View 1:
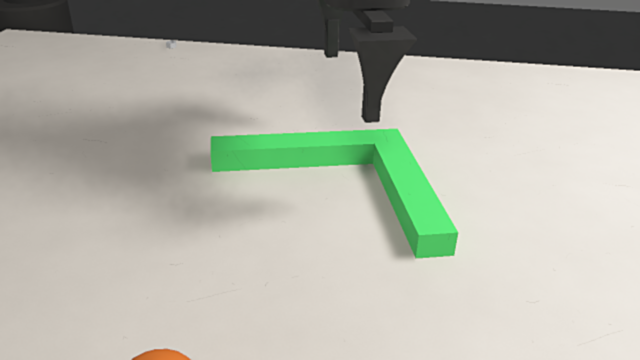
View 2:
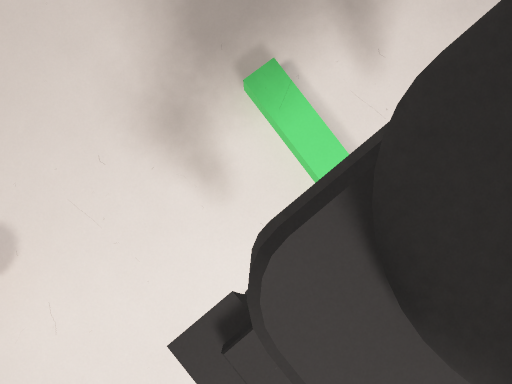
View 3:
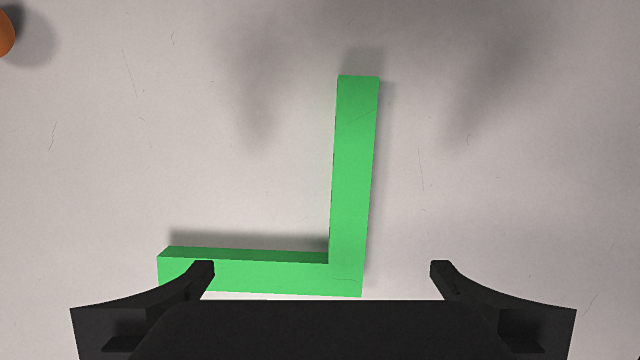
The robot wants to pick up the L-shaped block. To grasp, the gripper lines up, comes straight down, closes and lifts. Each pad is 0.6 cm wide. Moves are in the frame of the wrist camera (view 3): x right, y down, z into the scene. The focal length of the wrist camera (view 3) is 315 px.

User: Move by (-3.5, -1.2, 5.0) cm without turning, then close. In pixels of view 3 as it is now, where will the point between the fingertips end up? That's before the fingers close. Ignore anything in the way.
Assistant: (262, 225)

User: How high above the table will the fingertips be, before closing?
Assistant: 1.0 cm

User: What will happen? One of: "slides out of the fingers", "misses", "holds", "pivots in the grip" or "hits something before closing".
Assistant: hits something before closing
